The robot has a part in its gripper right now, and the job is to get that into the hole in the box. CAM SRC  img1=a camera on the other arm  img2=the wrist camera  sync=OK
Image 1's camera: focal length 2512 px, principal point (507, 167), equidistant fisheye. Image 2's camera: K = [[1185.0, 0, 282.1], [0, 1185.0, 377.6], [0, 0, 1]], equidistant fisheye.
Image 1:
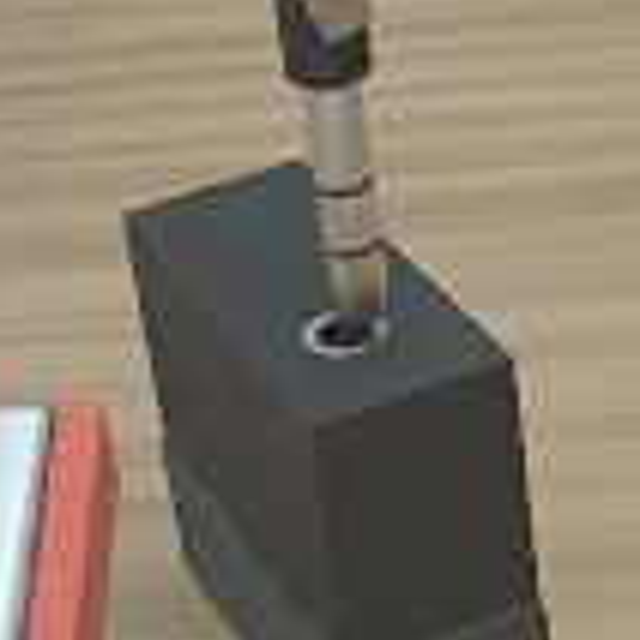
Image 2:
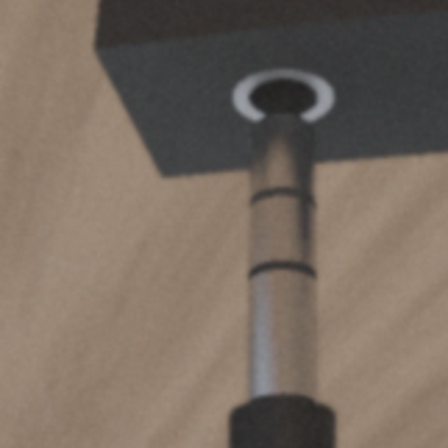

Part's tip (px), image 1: (362, 316)
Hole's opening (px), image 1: (345, 332)
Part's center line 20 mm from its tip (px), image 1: (340, 155)
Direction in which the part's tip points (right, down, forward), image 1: [0.09, 0.89, 0.45]
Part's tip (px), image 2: (282, 123)
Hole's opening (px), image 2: (283, 97)
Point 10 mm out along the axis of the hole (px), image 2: (283, 186)
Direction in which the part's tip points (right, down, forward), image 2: [0.00, -0.93, 0.36]
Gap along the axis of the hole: 1.6 mm
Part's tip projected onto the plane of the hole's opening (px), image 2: (282, 110)
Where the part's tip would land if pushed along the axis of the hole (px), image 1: (364, 328)
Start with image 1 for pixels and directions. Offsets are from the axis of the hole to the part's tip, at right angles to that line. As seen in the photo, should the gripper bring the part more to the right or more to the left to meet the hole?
It should bring it more to the left.
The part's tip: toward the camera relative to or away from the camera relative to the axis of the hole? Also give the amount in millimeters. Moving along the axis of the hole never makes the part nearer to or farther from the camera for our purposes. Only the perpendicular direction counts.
0.3 mm away
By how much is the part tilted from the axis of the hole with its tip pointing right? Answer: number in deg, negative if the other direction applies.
0
